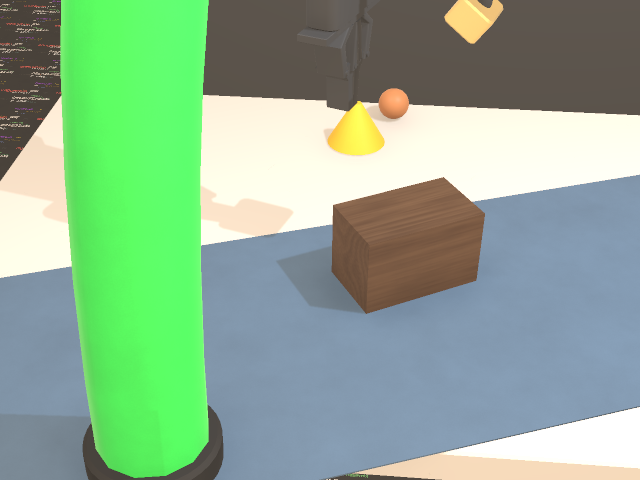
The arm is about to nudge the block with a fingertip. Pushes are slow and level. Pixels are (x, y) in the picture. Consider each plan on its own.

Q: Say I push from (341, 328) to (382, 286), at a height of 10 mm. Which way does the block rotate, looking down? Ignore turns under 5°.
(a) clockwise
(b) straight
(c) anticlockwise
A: b

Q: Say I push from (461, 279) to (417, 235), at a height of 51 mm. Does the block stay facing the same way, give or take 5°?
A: Yes.

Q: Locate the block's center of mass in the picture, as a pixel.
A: (406, 243)
